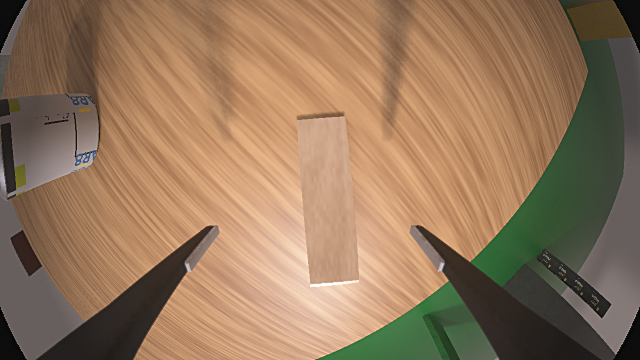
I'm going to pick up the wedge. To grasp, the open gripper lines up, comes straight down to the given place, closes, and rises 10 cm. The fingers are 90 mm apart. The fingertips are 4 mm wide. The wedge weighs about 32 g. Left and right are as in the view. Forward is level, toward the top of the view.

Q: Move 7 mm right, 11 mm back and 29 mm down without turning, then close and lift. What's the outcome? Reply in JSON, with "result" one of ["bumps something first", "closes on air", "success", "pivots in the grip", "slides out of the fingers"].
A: {"result": "success"}

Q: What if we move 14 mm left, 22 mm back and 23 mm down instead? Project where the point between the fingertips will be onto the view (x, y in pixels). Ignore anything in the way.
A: [290, 244]

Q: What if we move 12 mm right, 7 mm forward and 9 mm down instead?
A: [340, 208]

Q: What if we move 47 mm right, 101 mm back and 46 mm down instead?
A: [369, 301]
